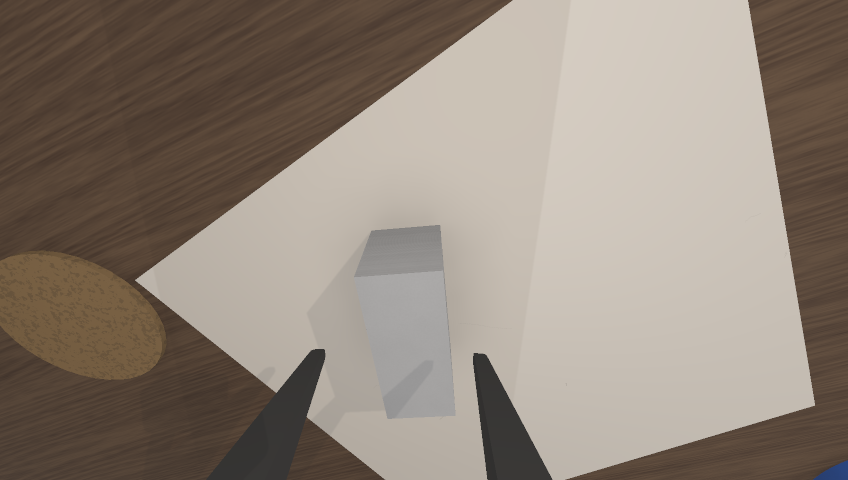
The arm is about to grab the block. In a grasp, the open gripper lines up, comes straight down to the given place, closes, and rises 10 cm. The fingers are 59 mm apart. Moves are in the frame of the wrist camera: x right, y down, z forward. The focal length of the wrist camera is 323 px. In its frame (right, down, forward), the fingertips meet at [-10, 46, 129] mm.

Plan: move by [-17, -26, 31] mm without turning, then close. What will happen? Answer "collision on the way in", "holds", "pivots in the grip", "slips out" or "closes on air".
collision on the way in

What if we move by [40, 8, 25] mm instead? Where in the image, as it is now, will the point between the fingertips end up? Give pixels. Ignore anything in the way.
[486, 353]

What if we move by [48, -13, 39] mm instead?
[496, 302]

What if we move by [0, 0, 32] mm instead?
[404, 331]

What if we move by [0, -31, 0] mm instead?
[399, 277]
